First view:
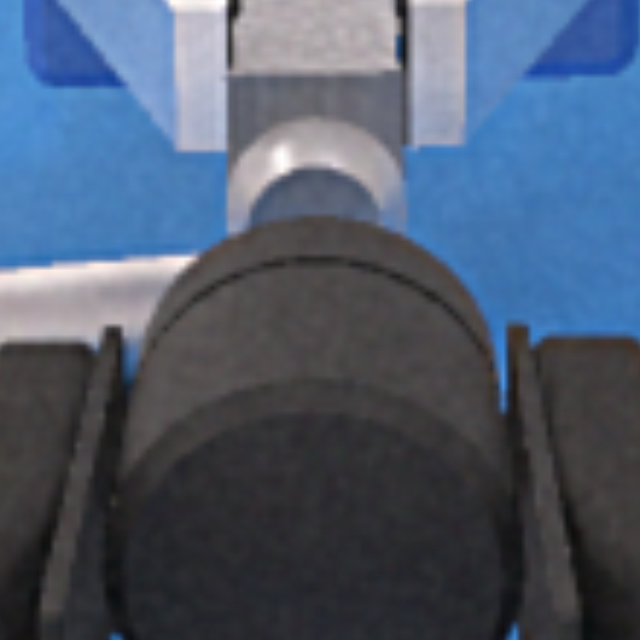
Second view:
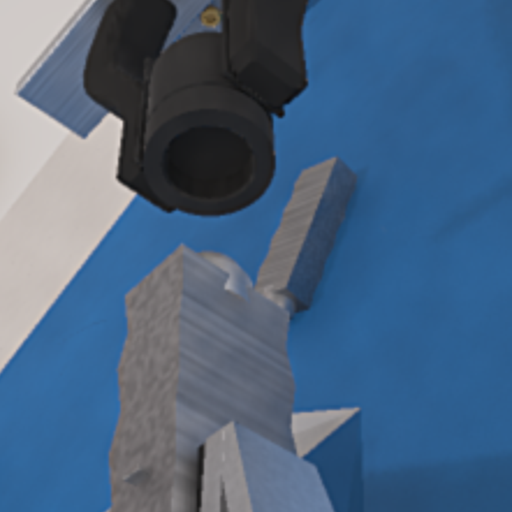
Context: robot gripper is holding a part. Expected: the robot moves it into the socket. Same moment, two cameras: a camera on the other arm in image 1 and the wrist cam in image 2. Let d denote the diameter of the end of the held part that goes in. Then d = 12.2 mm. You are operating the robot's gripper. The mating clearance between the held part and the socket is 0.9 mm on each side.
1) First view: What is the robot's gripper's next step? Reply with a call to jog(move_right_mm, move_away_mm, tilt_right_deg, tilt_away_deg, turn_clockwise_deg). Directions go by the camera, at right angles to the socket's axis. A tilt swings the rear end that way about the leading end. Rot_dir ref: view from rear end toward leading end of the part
jog(0.3, 0.2, 0, 0, 0)
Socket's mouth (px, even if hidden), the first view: [316, 385]
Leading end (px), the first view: [315, 230]
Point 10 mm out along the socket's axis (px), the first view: [318, 320]
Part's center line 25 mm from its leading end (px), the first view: [318, 117]
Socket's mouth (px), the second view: [209, 165]
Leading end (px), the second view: [208, 276]
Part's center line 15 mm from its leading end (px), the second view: [207, 358]
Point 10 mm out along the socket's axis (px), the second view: [208, 205]
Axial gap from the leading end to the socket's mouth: 25.6 mm
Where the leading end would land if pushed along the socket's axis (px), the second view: [209, 163]
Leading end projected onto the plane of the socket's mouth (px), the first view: [310, 383]
